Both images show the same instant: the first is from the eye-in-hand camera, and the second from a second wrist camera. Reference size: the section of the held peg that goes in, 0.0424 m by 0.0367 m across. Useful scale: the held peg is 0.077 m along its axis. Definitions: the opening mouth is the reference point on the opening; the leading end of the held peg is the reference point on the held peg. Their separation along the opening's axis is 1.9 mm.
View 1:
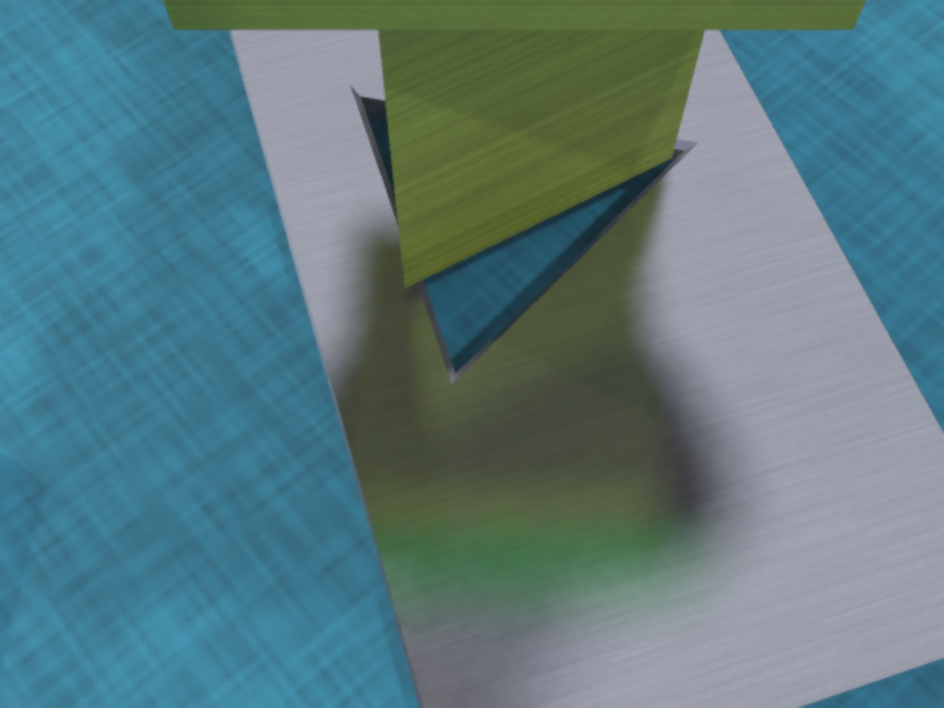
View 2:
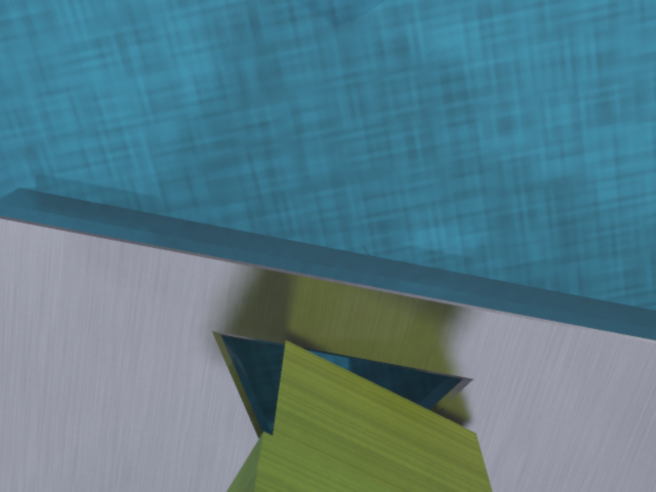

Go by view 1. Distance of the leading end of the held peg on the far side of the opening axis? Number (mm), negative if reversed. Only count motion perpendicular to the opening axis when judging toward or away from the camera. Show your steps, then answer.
View 1: tip at (496, 157), opening at (500, 195)
View 2: tip at (352, 434), opening at (328, 419)
Let g be the gap along the axis, d the offset away from view 1's camera, and s the offset to the right in view 1
s ≈ -0.5 mm
In view 1 it looks 5.2 mm out along the axis: 0.58 g + 0.81 d = 5.2
In view 2 it looks 4.7 mm across the axis (right is positive): 0.88 d - 0.48 s = 4.7
Solving: g = 1.9 mm, d = 5.1 mm
=> +5.1
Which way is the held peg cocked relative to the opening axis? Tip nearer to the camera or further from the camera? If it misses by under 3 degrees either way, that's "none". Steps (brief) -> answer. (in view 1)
Tip at (496, 157)
20 mm back along its center line: (500, 57)
If it were straight, that would be at (497, 58)
The difference has a component of 0.9 px further from the camera
At about 6.19 px/mm, that's 0.9 / 6.19 = 0.1 mm
Its back end leans asin(0.1 / 20) = 0° that way
=> none
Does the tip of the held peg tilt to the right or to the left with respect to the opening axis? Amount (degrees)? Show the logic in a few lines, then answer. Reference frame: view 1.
Tip at (496, 157)
20 mm back along its center line: (500, 57)
If it were straight, that would be at (497, 58)
The difference has a component of 2.2 px to the right
At about 8.09 px/mm, that's 2.2 / 8.09 = 0.3 mm
Its back end leans asin(0.3 / 20) = 1° that way, so its tip points to the left
=> 1 degree left
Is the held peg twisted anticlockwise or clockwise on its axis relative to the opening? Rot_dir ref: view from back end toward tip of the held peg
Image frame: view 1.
Clockwise
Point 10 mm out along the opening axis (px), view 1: (500, 150)
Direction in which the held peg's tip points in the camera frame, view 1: [0.00, 0.46, 0.89]
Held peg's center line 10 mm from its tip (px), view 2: (352, 466)
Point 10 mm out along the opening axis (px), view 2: (328, 450)
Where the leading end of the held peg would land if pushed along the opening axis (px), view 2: (351, 428)
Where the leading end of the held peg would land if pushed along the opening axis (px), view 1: (496, 166)
